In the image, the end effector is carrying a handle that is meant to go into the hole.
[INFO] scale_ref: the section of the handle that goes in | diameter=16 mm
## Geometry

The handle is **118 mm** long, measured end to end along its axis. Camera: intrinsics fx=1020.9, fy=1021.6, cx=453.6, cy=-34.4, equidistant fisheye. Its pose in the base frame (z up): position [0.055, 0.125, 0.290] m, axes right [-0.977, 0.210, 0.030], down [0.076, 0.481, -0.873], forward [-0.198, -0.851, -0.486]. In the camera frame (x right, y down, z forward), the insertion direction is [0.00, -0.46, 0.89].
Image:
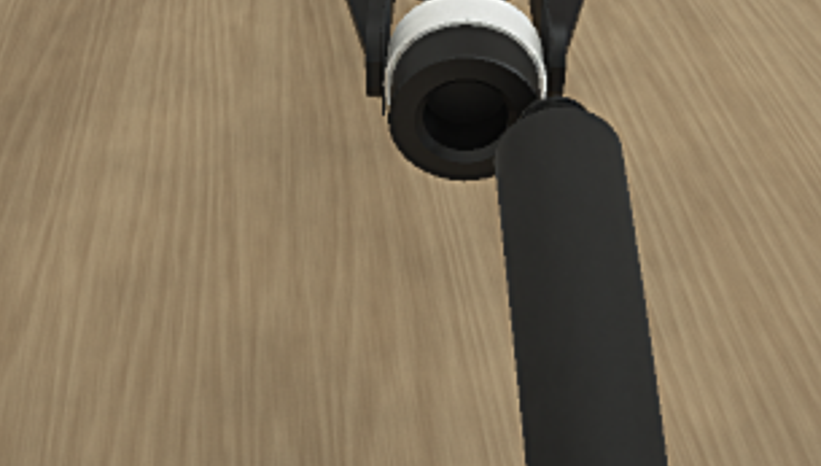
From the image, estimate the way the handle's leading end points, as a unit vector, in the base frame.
[-0.21, -0.98, -0.03]
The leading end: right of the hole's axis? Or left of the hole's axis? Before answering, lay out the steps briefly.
Leading end at (554, 125), hole at (465, 122)
Gap along the axis ≈ 1.6 mm
Pushed straight in, it lands at (553, 121)
Its miss has a component of 87.9 px right
Scale that way ≈ 4.91 px/mm
Offset = 87.9 / 4.91 = 17.9 mm
=> right
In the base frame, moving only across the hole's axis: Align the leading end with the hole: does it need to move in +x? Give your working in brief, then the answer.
Move right ≈ -17.9 mm, along [-0.97, 0.21, 0.12]
Move away from the camera ≈ -1.5 mm, along [-0.11, 0.06, -0.99]
x: -17.9 × -0.97 + -1.5 × -0.11 = 17.5 mm
=> yes
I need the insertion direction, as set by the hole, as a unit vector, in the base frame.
[-0.21, -0.98, -0.03]
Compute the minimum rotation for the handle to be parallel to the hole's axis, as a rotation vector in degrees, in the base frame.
[0, 0, 0]
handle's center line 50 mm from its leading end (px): (577, 303)
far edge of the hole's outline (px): (469, 155)
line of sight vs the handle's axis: 36°
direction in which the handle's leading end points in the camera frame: [0.00, -0.46, 0.89]
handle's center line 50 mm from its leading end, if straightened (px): (577, 303)
